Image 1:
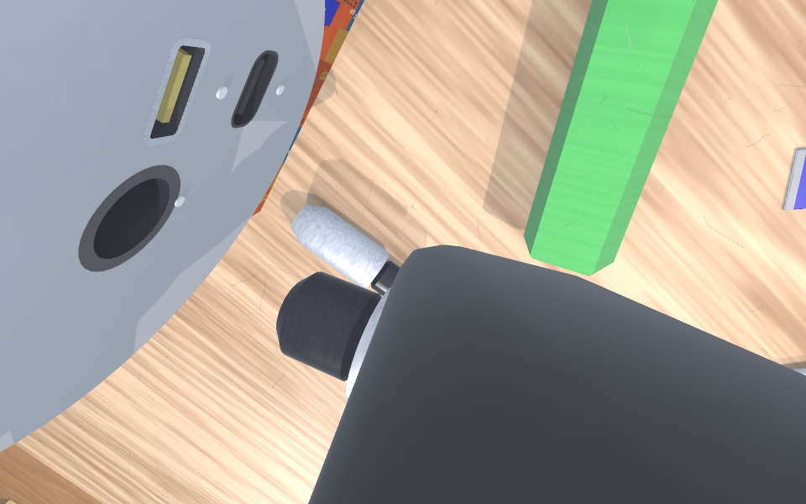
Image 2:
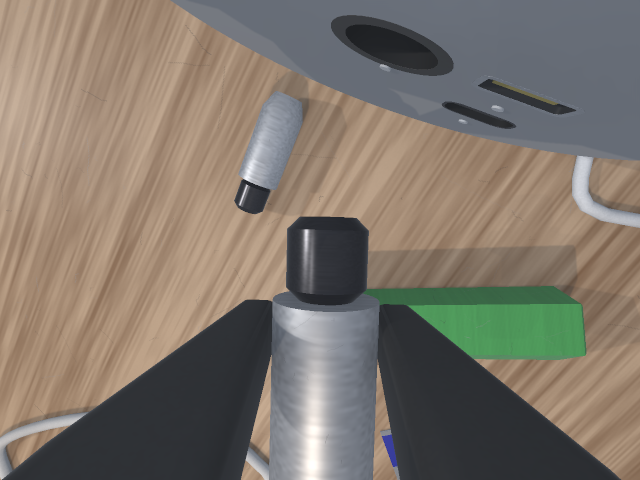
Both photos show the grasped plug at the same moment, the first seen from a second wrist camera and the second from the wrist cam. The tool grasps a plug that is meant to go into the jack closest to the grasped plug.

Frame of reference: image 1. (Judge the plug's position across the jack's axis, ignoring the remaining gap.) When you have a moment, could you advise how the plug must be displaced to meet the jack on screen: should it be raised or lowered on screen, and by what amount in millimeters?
Lowered, 1 mm
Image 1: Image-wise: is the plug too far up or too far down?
Too far up
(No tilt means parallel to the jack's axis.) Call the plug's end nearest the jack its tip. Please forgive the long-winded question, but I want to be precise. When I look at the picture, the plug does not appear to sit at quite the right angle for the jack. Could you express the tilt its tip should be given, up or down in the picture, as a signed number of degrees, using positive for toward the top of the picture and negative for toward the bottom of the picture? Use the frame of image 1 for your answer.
+8°
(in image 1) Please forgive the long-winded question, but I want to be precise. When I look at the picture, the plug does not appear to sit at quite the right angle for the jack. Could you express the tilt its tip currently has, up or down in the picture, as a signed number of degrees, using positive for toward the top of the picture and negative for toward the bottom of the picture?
-8°
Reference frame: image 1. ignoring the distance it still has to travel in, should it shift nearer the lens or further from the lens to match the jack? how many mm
nearer the lens, 1 mm
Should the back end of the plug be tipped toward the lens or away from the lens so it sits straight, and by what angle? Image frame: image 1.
Away from the lens, 21°
